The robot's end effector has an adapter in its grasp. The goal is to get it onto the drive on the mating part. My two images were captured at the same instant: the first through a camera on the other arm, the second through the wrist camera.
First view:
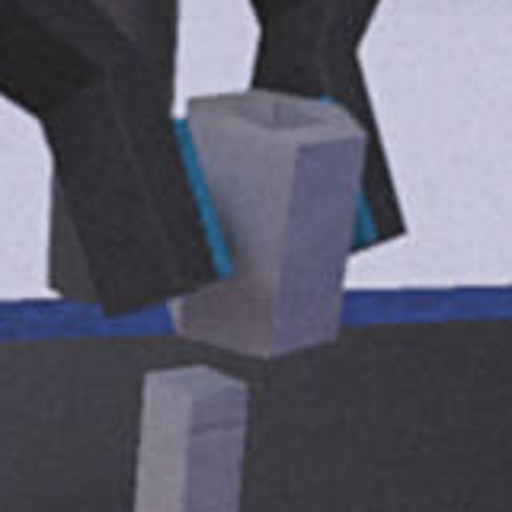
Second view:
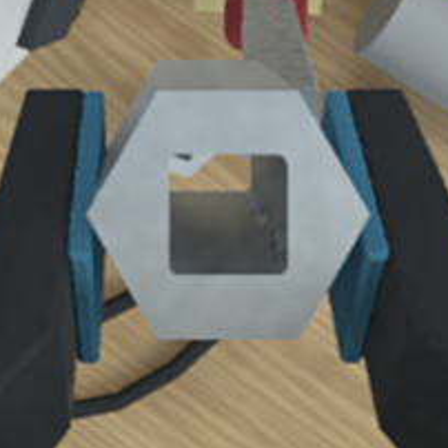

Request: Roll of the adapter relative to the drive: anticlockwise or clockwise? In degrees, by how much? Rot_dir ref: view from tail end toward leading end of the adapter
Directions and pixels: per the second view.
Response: anticlockwise, 1°
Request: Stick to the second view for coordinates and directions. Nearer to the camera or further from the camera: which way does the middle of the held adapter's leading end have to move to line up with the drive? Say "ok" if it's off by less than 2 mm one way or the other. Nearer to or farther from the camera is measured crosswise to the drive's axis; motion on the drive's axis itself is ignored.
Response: ok
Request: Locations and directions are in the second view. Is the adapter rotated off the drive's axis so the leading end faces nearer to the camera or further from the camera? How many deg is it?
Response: further, 10°
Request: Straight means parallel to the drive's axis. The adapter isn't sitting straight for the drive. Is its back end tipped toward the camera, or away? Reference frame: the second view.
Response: Toward
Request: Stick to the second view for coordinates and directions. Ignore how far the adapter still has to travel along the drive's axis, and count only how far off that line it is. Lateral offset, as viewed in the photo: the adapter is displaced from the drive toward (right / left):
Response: Left
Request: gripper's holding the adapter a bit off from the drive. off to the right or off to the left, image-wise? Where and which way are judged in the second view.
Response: to the left
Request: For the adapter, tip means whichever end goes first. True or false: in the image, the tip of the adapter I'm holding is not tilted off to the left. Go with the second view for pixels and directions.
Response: False
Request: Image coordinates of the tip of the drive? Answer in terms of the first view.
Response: x=197, y=379
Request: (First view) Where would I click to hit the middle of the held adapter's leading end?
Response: x=248, y=317
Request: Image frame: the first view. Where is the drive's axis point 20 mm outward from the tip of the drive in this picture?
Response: x=210, y=220
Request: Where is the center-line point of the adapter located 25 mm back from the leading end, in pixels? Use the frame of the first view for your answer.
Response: x=272, y=132
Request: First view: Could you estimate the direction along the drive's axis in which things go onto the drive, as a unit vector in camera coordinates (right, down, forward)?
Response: [-0.08, 0.99, 0.07]
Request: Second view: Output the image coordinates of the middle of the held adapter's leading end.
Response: x=208, y=147
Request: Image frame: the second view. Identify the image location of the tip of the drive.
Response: x=279, y=124
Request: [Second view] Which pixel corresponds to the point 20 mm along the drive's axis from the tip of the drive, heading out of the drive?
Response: x=287, y=193
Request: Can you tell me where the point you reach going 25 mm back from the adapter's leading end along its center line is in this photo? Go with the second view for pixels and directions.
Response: x=226, y=207
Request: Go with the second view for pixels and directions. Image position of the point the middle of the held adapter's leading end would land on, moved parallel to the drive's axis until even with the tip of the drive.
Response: x=210, y=126
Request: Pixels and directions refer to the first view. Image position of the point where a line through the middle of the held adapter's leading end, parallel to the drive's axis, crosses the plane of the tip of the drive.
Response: x=244, y=370
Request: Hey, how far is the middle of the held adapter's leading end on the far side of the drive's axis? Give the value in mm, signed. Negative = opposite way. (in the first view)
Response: 6.2
